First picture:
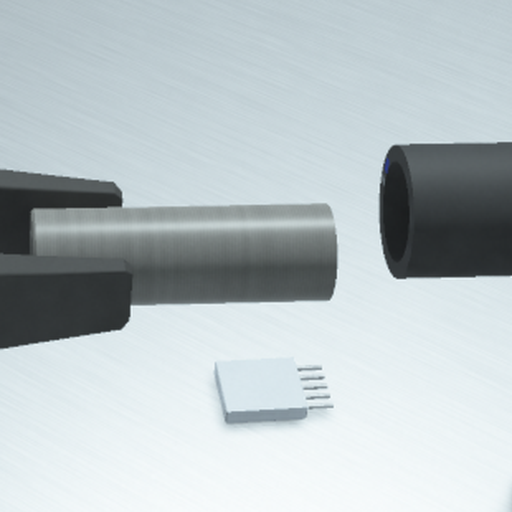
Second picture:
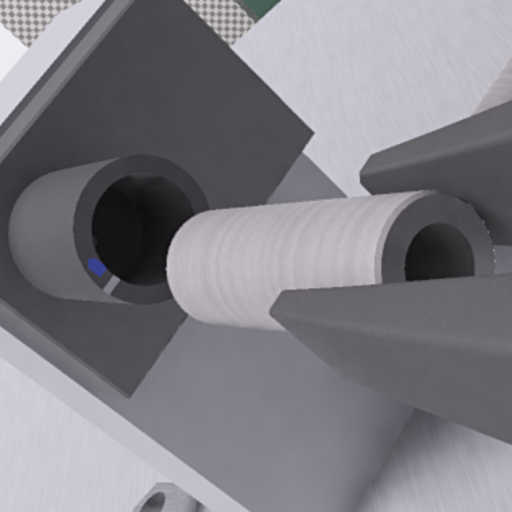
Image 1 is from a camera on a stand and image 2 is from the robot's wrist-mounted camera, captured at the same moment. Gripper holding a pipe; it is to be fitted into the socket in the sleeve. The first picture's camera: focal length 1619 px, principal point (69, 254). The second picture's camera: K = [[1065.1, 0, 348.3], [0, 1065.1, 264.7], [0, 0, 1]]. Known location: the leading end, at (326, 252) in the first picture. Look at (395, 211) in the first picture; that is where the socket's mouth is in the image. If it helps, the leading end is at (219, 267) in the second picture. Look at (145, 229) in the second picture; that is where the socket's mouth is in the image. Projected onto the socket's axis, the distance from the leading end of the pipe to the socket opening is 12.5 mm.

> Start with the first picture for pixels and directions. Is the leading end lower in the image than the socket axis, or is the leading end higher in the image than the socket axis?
lower
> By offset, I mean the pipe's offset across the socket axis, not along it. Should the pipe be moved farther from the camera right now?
No
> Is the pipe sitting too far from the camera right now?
Yes
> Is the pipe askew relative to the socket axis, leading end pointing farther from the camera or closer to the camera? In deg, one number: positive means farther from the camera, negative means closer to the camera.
0.0
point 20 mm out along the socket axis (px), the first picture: (296, 213)
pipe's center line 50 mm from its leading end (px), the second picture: (393, 267)
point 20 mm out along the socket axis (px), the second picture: (196, 226)
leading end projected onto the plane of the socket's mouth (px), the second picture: (187, 267)
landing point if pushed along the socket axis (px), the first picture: (387, 250)
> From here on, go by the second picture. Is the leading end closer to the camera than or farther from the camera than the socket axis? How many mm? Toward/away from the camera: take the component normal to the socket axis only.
farther, 7.9 mm
